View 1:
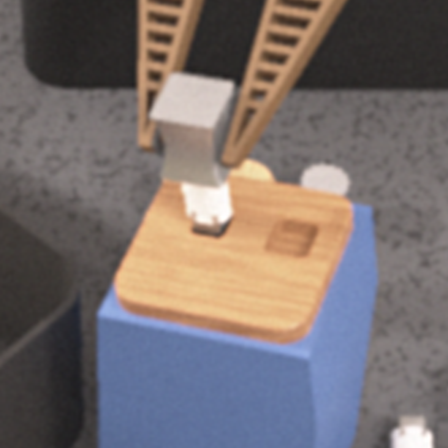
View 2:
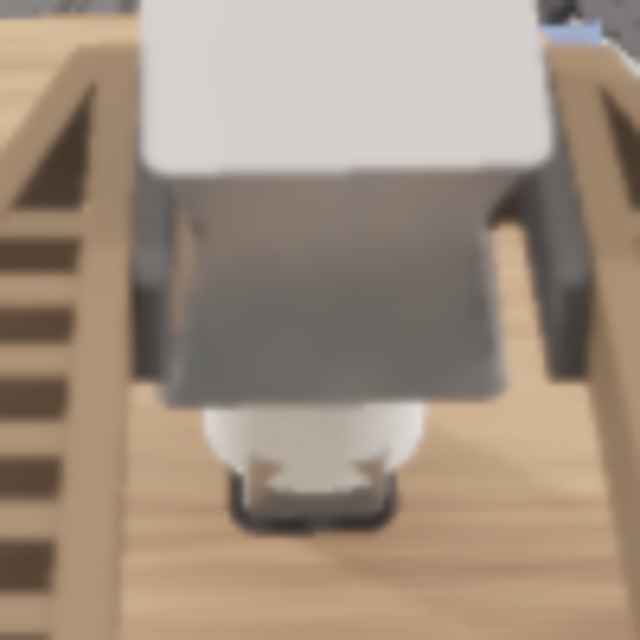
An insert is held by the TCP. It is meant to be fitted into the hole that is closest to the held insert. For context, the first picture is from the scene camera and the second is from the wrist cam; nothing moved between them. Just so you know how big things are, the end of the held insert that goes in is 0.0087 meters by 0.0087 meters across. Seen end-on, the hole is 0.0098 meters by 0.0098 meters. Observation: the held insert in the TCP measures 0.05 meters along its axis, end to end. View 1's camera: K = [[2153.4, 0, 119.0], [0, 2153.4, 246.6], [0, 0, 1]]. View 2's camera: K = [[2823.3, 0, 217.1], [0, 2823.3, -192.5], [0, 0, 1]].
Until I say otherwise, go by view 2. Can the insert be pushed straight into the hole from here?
Yes. It's lined up and straight, so push it straight in.
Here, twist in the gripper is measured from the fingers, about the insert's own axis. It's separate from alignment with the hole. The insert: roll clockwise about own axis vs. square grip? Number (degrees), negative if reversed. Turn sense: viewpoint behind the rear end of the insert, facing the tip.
-2
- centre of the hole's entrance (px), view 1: (211, 223)
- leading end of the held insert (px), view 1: (211, 222)
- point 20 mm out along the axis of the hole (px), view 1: (203, 175)
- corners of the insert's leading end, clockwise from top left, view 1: (202, 210), (229, 215), (219, 235), (193, 230)
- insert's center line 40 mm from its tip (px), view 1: (195, 124)
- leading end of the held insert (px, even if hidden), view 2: (311, 453)
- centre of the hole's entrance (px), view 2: (310, 455)
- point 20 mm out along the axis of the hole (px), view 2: (320, 300)
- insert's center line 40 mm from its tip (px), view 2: (332, 107)
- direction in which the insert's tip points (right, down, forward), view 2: [0.00, 0.62, 0.78]
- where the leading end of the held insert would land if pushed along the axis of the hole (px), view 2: (311, 456)
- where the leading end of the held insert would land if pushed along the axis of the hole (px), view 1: (211, 223)
